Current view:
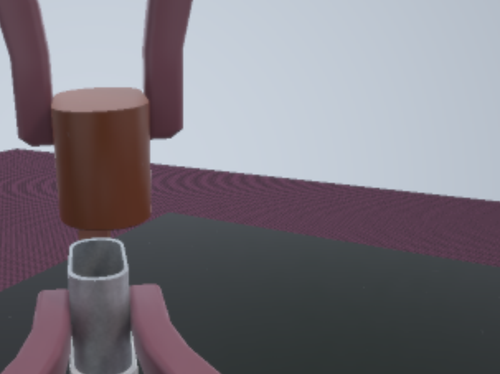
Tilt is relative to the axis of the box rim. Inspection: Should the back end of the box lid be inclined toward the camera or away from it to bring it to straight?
The back end should be inclined 4° away from the camera.
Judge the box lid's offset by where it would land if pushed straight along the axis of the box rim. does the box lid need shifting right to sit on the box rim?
no
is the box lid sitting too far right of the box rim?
yes
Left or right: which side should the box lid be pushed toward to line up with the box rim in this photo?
left
